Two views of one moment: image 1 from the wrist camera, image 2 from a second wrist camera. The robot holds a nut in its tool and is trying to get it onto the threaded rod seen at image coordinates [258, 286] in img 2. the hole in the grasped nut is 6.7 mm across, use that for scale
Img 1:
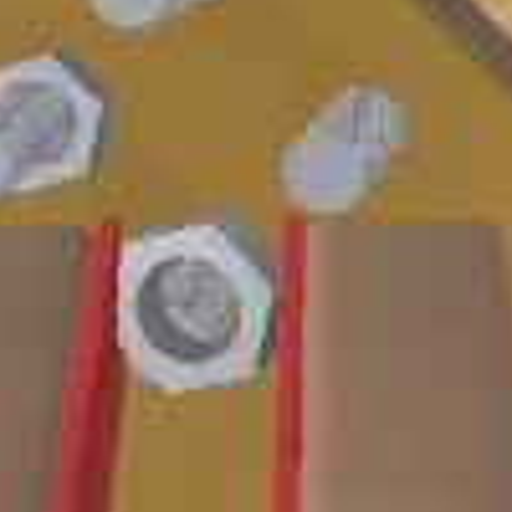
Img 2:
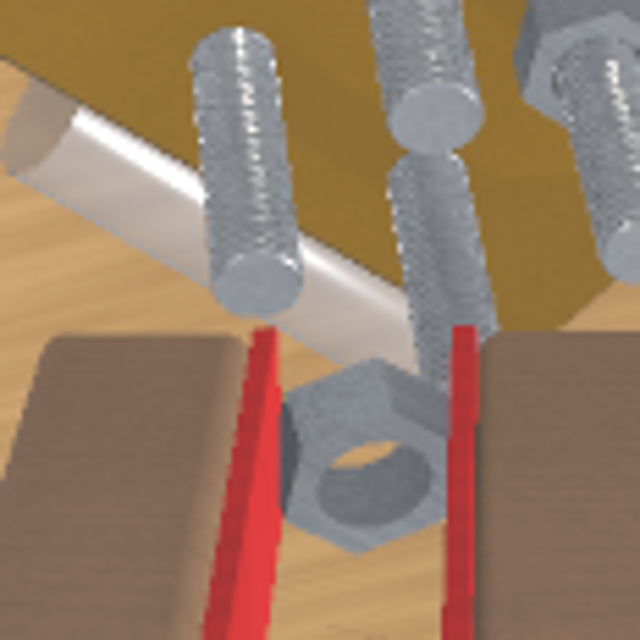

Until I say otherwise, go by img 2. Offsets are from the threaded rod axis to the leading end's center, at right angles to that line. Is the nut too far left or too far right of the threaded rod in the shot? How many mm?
Right, 4.8 mm
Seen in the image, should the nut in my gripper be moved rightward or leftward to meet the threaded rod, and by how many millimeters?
Leftward, 4.8 mm
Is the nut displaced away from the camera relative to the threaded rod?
No
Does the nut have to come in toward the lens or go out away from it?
out
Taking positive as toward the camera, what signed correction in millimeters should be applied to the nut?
-4.4 mm
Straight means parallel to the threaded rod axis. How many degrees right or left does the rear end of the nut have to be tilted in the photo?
6.3° left.
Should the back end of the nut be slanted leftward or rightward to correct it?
It should be slanted leftward.
